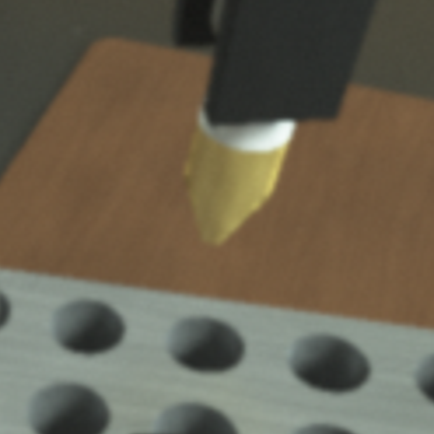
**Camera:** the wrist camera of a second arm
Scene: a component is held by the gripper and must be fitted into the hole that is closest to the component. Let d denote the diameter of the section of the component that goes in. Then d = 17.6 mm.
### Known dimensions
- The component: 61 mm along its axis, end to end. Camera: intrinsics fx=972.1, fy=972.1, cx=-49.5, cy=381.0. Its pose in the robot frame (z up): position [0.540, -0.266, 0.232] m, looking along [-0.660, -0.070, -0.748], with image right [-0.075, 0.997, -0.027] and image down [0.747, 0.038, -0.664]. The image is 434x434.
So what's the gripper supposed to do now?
Tilt the component's top 3° left, pivoting on its lower end. Move the component 3.9 mm right and 8.7 mm toward the camera. Then slide it straight in.
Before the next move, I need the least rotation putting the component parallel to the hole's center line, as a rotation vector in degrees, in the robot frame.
[2, -2, 0]
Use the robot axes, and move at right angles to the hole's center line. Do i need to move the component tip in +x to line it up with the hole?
yes
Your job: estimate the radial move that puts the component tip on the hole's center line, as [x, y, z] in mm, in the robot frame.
[9.3, 1.7, 0.0]
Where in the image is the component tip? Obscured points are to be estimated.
[211, 237]
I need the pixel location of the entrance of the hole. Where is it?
[204, 344]
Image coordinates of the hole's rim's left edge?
[165, 336]
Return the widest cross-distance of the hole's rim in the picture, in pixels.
81 px
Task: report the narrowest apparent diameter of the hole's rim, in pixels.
55 px
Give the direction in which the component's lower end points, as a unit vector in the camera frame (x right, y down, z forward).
[-0.01, 0.64, 0.77]
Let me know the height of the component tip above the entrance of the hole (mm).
24.1 mm
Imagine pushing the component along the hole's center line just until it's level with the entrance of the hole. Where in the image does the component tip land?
[193, 315]
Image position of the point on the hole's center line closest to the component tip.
[223, 266]
